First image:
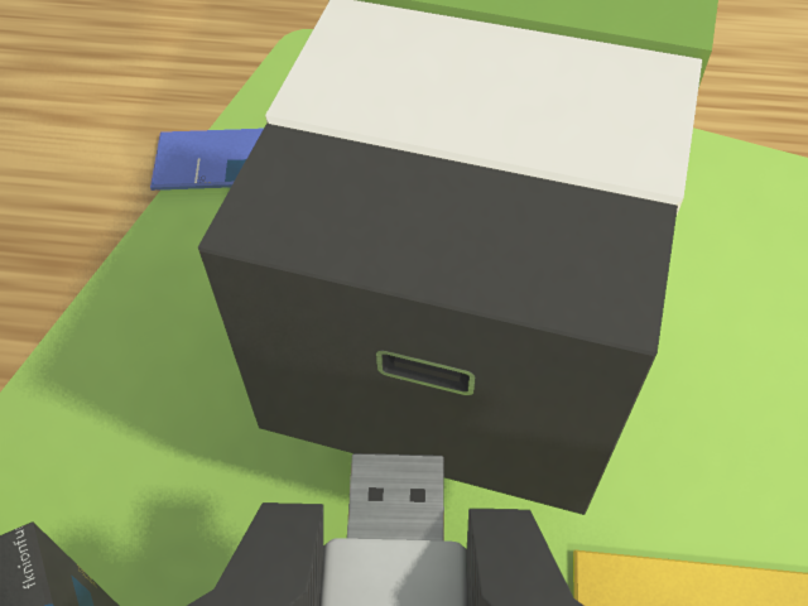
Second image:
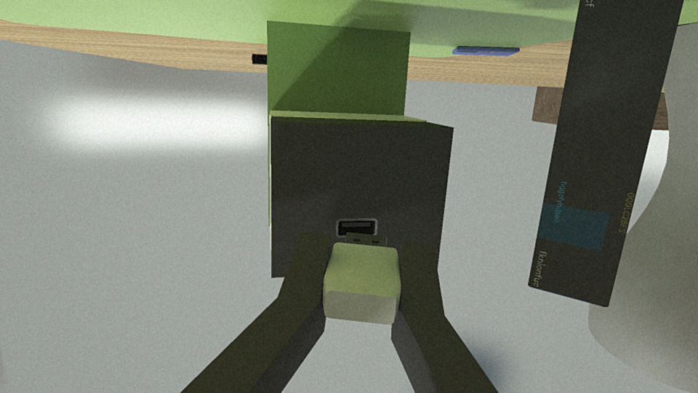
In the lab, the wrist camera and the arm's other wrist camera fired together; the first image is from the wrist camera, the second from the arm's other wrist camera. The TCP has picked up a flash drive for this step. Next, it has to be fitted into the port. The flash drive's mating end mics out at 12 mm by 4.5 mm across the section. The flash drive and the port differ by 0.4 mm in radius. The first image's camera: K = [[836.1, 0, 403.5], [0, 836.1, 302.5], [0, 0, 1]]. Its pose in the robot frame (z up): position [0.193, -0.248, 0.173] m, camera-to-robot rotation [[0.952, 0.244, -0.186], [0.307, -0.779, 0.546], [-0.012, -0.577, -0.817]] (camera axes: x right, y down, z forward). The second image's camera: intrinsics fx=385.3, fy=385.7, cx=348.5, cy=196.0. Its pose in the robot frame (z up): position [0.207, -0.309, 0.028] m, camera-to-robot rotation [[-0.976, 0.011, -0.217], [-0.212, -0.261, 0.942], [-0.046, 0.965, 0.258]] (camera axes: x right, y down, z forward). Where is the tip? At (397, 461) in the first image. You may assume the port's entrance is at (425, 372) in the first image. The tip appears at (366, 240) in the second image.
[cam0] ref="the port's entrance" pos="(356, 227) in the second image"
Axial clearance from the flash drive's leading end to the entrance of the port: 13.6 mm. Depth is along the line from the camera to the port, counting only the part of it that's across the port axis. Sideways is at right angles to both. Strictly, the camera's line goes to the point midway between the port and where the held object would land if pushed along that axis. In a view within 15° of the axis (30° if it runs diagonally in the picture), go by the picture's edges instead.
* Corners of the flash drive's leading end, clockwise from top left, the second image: (347, 232), (386, 235), (385, 249), (345, 245)
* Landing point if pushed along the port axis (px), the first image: (425, 375)
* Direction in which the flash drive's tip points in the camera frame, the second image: [0.08, -0.27, 0.96]
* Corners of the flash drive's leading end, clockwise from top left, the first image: (351, 452), (443, 454), (441, 469), (352, 467)
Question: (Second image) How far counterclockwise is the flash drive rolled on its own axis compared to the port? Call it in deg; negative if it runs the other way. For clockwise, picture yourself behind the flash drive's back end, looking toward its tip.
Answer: -2
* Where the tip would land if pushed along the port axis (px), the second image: (356, 225)
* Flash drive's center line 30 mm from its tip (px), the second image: (361, 290)
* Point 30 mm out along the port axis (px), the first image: (359, 579)
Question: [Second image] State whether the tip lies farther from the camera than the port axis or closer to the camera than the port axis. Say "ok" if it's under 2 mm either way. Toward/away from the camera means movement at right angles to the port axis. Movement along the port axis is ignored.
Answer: ok
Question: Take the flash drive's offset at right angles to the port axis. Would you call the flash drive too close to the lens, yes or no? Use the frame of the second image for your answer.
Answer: Yes
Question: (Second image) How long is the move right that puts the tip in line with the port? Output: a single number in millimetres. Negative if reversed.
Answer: -0.4
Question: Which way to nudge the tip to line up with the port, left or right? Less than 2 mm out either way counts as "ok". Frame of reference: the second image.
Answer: ok
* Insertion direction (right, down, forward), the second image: [-0.19, -0.26, 0.95]
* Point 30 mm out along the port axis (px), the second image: (380, 266)
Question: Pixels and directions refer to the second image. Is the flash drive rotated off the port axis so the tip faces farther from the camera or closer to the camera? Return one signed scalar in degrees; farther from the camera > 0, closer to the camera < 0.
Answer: 8
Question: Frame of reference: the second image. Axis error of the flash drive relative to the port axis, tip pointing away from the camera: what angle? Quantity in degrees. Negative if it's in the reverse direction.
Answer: 8
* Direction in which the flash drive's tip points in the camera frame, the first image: [0.02, -0.81, 0.59]
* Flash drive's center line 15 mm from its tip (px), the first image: (394, 574)
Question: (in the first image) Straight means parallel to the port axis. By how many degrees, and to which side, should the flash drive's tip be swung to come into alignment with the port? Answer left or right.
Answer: 15 degrees, right
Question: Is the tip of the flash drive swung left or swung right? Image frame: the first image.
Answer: It's swung left.
